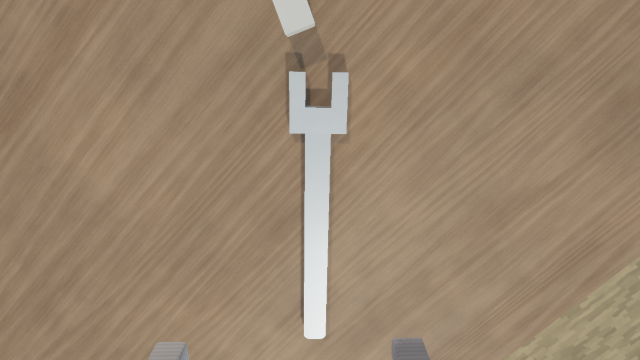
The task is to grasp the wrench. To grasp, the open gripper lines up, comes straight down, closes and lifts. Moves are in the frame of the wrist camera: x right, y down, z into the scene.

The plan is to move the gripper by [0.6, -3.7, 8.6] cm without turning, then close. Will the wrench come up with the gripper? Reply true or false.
false
